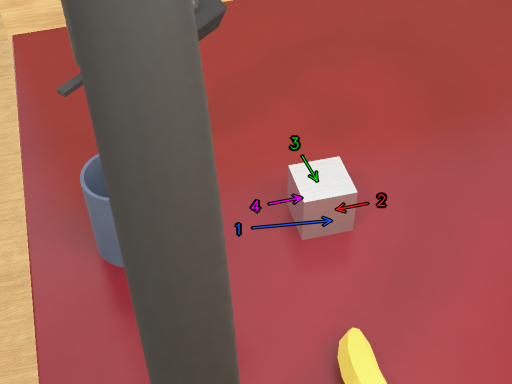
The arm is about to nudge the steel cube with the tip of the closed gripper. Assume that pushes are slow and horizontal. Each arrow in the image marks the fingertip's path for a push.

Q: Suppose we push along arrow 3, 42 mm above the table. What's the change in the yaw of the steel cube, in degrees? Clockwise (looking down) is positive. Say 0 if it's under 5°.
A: 0
